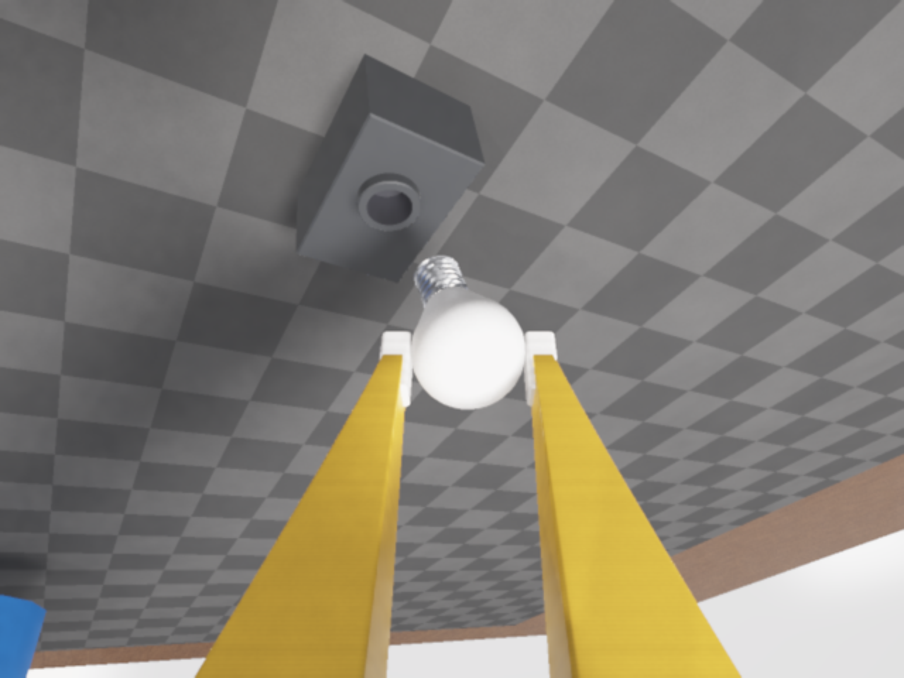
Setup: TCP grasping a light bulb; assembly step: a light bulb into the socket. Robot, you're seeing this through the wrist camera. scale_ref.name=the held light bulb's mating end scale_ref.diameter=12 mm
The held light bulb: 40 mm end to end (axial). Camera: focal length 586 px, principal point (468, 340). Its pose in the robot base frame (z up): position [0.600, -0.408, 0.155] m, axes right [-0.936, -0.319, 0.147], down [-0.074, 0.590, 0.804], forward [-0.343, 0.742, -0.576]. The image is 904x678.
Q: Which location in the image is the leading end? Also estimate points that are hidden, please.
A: (435, 271)

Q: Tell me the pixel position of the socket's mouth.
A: (389, 208)

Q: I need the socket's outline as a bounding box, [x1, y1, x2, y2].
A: [366, 189, 412, 225]

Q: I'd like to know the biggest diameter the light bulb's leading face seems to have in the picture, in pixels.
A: 45 px

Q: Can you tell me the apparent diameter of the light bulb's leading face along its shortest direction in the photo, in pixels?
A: 31 px

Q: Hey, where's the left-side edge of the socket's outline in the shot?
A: (366, 210)

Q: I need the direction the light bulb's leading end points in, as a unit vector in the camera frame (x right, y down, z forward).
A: [-0.31, -0.74, 0.60]

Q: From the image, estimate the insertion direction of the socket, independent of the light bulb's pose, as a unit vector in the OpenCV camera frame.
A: [-0.15, -0.80, 0.58]

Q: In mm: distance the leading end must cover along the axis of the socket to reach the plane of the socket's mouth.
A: 21.5 mm

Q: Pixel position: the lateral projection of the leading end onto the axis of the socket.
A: (395, 265)

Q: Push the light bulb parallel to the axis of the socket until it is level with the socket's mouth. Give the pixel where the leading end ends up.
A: (426, 214)

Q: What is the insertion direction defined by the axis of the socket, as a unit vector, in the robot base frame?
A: [0.00, 0.00, -1.00]

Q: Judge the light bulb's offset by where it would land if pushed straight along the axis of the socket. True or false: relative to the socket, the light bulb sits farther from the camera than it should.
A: True

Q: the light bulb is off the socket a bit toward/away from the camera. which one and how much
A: away, 3.9 mm

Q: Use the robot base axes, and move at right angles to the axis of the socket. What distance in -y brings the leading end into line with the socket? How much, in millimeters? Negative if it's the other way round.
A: 0.4

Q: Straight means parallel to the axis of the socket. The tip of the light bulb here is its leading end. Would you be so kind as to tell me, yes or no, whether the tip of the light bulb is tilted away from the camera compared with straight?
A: Yes

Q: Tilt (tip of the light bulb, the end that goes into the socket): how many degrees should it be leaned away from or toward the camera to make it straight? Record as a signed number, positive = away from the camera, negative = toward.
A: -3°
